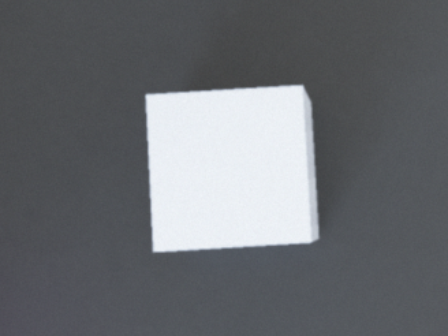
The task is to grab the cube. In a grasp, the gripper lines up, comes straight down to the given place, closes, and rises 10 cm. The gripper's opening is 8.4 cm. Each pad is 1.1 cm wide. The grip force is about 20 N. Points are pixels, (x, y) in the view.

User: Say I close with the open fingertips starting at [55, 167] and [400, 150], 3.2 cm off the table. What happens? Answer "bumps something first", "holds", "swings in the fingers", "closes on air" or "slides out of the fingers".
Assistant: holds
